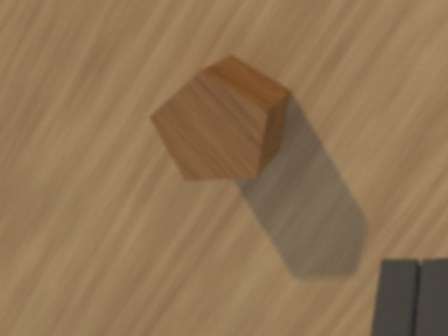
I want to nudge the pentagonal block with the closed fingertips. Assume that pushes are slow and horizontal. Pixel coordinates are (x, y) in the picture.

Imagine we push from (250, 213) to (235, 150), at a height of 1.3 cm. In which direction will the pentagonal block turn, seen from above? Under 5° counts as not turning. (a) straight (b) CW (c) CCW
a
